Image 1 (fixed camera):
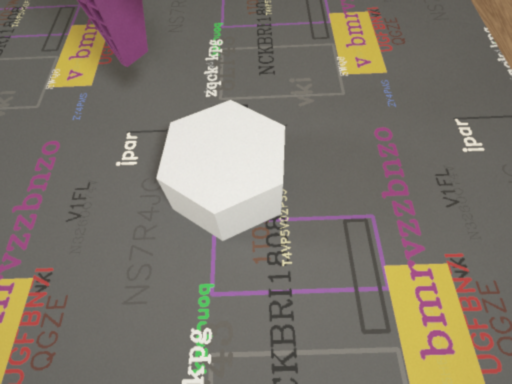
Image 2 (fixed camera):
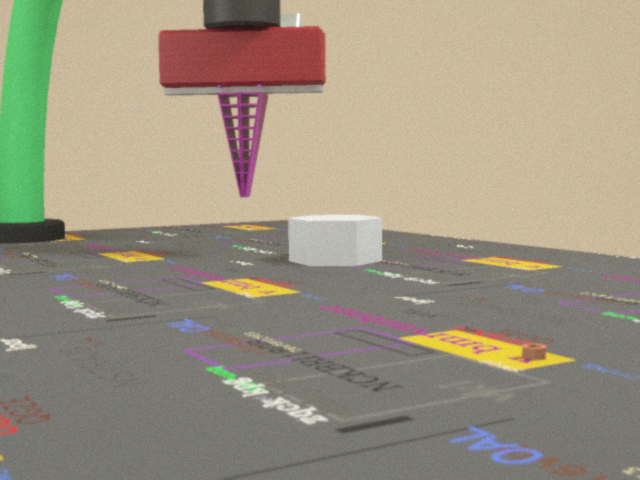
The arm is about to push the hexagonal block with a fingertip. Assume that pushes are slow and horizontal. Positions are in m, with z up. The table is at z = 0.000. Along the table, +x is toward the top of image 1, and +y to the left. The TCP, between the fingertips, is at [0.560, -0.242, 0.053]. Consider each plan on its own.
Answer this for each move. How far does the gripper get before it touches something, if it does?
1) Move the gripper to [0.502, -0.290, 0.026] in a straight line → About 0.050 m
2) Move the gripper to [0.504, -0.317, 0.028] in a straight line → About 0.067 m
